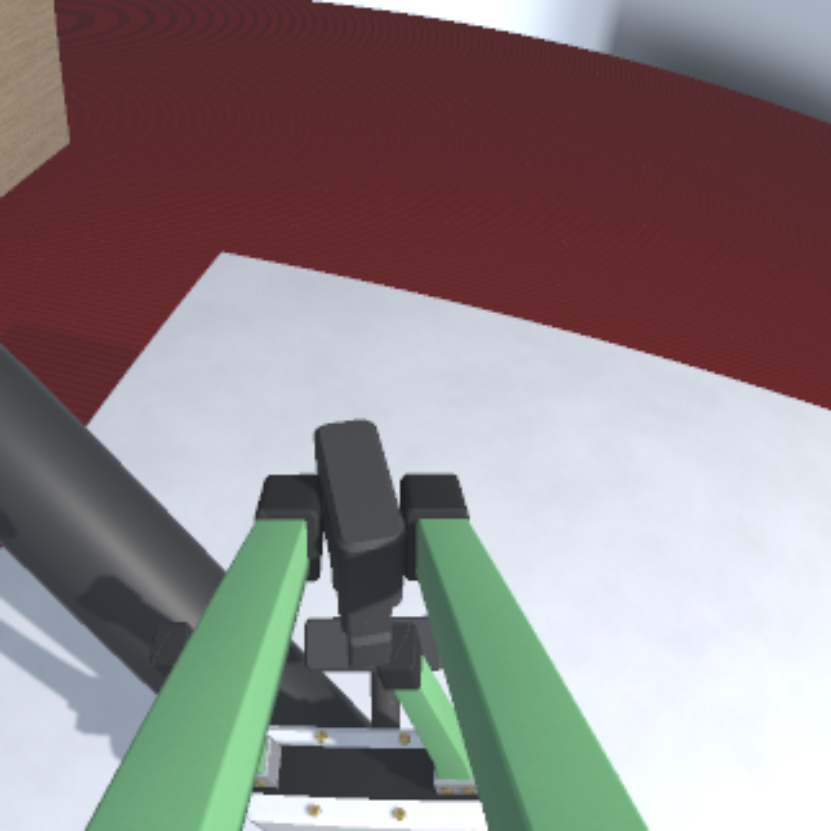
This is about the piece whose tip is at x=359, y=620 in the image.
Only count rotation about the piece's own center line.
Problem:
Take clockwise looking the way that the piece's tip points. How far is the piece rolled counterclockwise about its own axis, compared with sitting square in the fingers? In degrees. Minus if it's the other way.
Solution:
10
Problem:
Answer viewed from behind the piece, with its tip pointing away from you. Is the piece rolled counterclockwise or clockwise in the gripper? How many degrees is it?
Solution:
counterclockwise, 10°
